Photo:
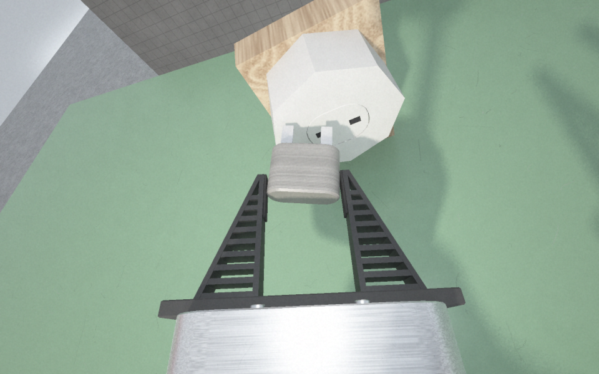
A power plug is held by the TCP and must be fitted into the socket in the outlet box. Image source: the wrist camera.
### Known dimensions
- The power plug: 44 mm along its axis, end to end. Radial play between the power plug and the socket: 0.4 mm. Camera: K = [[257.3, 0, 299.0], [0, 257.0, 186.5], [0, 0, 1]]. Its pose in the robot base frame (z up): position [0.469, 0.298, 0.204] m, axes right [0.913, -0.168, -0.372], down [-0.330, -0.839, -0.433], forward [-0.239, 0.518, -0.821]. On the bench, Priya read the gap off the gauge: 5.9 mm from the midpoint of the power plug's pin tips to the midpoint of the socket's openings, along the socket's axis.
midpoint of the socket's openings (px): [338, 127]
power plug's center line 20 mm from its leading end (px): [305, 157]
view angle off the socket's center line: 48.5°
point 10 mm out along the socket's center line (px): [342, 139]
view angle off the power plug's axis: 51.8°
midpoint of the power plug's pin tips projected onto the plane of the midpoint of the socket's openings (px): [305, 120]
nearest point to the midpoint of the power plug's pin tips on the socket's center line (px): [340, 134]

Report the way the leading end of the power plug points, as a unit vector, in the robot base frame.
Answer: [0.26, 0.97, 0.02]

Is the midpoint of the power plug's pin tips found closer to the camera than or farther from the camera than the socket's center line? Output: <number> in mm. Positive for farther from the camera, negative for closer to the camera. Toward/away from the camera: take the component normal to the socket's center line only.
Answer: -14.7

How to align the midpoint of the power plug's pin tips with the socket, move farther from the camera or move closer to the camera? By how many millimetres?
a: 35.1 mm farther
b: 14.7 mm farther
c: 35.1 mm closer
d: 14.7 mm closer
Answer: b

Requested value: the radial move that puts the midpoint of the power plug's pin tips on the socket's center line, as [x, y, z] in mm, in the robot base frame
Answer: [15.8, 0.0, -16.4]

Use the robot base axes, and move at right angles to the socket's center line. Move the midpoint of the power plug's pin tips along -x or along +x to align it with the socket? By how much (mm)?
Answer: 15.8 mm +x

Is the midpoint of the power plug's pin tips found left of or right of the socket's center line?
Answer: left

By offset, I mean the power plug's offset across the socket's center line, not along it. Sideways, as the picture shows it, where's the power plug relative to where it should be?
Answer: Too far left

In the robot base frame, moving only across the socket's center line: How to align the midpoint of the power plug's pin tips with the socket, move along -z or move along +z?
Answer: -z

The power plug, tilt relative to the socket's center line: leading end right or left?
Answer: right

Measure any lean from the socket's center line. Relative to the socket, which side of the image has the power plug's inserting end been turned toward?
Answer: Right

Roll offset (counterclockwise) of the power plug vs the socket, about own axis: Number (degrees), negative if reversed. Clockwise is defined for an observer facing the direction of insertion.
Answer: -19.7

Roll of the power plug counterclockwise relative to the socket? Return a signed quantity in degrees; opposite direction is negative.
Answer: -19.7
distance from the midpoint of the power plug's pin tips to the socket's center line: 22.8 mm
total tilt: 15.1°
